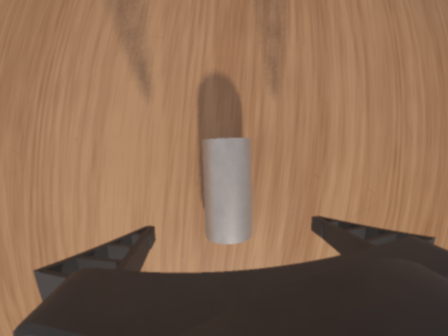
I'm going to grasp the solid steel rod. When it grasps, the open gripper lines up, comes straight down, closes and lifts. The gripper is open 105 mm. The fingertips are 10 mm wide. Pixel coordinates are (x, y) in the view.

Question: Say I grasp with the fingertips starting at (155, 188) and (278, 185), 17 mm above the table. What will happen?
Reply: It's held firmly, and lifts cleanly.
